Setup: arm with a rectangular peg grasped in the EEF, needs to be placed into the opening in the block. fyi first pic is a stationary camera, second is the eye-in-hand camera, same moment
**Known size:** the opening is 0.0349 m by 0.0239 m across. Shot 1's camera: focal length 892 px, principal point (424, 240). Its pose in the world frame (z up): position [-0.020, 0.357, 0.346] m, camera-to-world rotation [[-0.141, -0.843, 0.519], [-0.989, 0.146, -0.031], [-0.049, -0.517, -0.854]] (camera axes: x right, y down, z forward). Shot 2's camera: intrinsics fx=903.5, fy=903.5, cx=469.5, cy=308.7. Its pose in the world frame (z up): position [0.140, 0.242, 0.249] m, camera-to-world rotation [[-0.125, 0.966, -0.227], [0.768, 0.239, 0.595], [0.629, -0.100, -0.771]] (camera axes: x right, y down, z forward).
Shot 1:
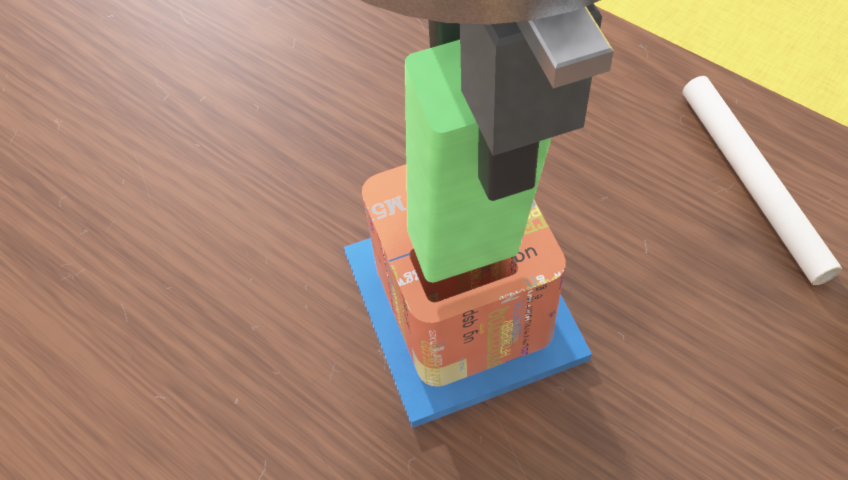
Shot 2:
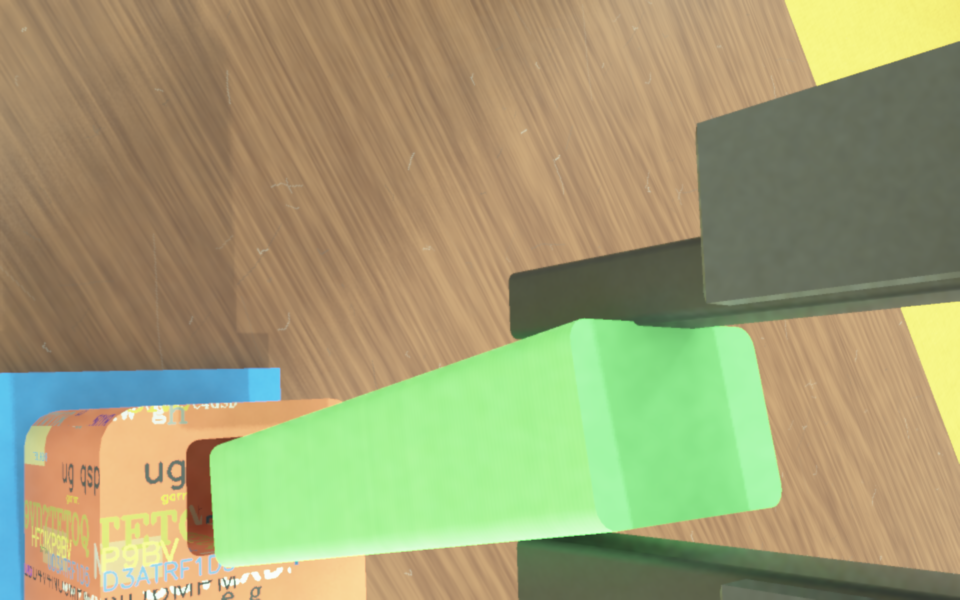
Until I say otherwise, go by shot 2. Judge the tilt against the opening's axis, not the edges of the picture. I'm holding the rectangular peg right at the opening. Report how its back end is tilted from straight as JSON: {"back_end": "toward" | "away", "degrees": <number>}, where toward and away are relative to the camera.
{"back_end": "toward", "degrees": 2}
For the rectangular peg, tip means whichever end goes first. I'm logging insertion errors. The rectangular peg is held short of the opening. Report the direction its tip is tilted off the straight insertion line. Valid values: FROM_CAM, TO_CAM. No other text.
FROM_CAM
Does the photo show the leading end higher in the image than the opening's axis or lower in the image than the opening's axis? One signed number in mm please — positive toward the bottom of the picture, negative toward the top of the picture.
0.9
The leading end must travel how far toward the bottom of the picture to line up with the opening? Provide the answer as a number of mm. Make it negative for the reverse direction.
-0.9
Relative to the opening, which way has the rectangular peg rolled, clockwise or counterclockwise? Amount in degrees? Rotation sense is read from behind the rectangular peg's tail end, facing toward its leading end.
1° clockwise
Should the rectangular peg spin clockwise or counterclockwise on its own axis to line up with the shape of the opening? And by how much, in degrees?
1° counterclockwise
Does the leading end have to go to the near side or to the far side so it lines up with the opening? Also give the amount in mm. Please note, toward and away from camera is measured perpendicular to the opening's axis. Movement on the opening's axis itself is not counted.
0.2 mm to the far side
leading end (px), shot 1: (463, 239)
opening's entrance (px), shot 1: (463, 261)
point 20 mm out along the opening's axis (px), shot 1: (462, 232)
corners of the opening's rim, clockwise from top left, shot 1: (406, 250), (494, 220), (521, 272), (429, 304)
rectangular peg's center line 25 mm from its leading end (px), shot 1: (467, 208)
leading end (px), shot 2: (293, 498)
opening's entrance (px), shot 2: (264, 490)
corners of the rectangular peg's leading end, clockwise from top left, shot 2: (209, 444), (360, 437), (370, 547), (216, 568)
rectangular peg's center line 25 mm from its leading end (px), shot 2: (356, 485)
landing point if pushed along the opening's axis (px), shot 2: (262, 494)
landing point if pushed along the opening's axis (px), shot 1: (463, 259)
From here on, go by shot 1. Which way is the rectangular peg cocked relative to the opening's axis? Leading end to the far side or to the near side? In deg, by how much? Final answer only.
8° to the far side
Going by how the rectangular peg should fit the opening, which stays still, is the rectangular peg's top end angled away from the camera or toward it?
The top end is angled 8 degrees toward the camera.
